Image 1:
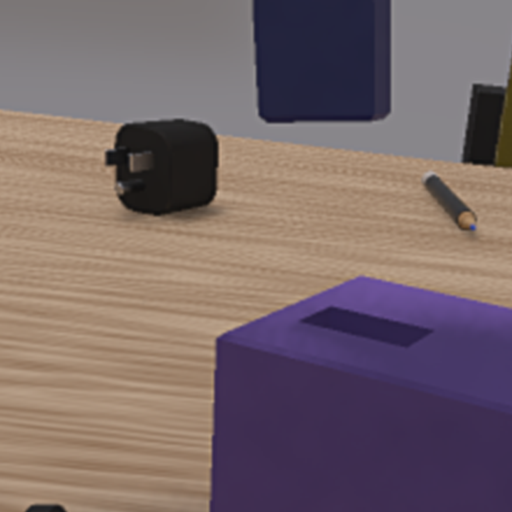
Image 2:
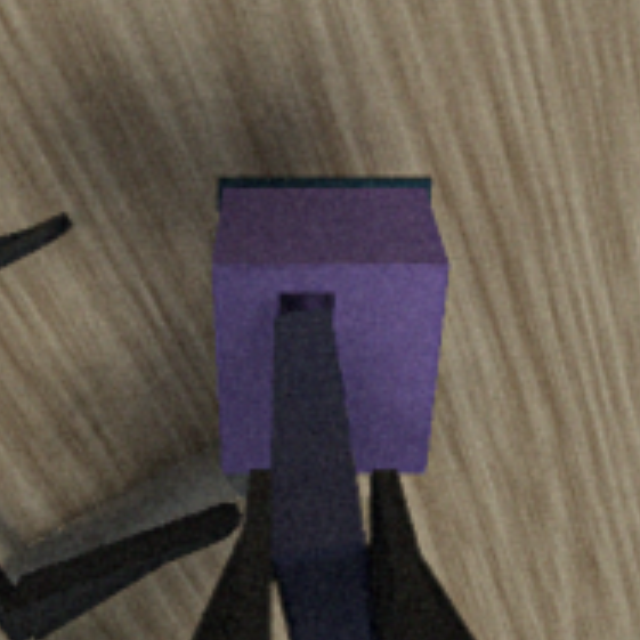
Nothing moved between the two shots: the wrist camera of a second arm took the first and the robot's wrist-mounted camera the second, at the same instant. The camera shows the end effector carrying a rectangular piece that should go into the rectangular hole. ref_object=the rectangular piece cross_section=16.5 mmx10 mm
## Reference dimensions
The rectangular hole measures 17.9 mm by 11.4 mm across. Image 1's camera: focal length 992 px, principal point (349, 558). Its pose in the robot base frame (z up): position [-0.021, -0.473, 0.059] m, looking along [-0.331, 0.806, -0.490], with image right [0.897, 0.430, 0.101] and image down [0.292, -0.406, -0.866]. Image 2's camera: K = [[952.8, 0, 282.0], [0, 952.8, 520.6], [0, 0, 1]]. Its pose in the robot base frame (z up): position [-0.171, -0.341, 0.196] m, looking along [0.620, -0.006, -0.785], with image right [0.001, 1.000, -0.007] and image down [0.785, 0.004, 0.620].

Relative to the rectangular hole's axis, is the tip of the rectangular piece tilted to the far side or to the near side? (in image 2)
Far side
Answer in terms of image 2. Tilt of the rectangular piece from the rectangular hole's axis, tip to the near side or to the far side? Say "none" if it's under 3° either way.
Far side
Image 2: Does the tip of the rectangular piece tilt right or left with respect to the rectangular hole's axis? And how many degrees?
Left, 0.8°
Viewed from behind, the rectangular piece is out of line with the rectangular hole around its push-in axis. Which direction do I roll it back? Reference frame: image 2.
Clockwise
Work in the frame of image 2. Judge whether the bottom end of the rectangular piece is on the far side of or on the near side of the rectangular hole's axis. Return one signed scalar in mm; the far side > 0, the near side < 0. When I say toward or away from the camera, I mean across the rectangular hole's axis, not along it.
-9.7
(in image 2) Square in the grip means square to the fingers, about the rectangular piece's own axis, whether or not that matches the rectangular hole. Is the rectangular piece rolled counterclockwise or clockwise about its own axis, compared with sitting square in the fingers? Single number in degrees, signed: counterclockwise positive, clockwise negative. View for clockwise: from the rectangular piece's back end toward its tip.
10.6
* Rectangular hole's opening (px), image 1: (367, 325)
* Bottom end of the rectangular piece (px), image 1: (326, 121)
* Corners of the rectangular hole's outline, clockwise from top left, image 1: (297, 321), (330, 305), (435, 330), (406, 347)
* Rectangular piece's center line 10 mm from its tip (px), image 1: (323, 41)
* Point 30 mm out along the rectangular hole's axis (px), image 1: (391, 109)
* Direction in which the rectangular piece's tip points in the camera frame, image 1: [0.02, 0.90, 0.43]
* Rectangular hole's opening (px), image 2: (306, 332)
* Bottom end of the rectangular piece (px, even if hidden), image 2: (310, 353)
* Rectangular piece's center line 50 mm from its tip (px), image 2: (319, 486)
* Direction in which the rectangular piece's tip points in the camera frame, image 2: [0.00, -0.51, 0.86]
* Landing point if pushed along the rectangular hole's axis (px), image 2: (307, 288)
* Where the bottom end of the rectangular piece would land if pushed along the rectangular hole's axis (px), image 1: (310, 312)
